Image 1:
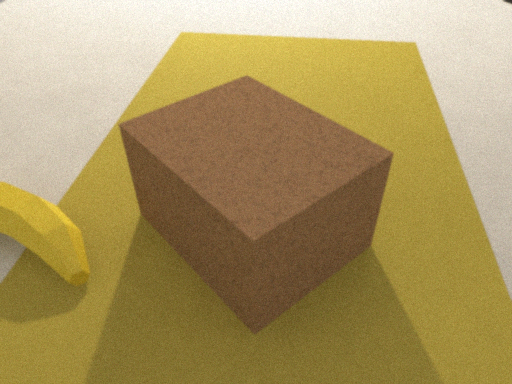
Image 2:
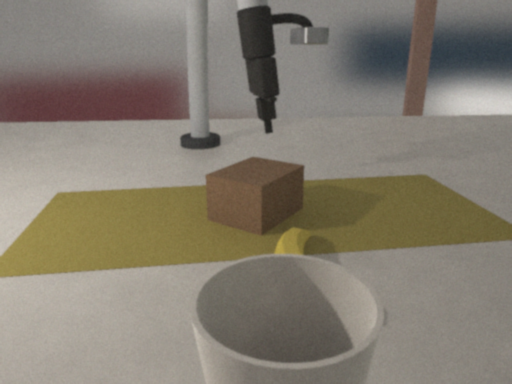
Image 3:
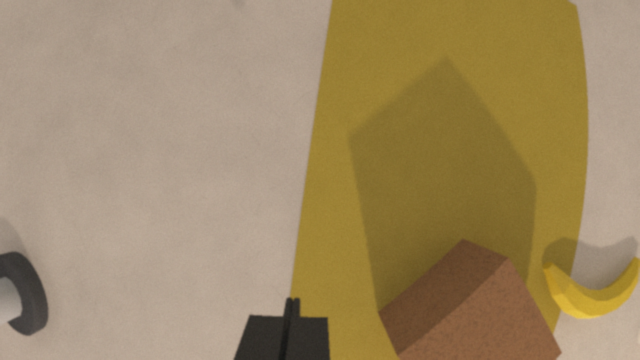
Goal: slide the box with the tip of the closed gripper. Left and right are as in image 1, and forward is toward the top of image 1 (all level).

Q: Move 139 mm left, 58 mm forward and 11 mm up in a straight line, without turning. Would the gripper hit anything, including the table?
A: No
